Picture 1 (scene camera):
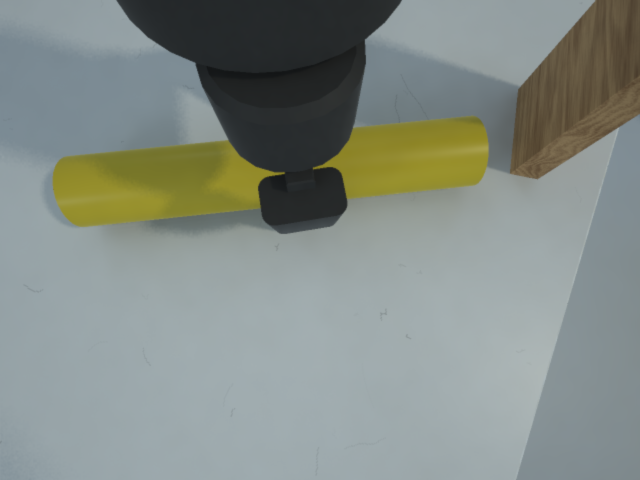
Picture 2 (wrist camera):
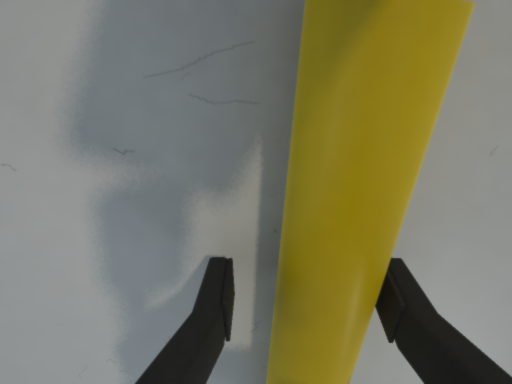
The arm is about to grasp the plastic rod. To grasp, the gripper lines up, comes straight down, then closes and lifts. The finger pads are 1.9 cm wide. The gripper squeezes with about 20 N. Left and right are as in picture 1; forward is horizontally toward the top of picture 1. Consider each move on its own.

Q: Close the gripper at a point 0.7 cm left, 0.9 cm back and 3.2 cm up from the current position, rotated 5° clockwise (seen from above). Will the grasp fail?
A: Yes

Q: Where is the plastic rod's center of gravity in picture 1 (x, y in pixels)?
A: (278, 171)

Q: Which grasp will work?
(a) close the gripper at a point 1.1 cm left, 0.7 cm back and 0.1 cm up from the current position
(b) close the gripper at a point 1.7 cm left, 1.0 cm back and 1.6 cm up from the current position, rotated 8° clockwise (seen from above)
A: (a)

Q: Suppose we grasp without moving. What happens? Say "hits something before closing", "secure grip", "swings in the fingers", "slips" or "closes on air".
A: secure grip
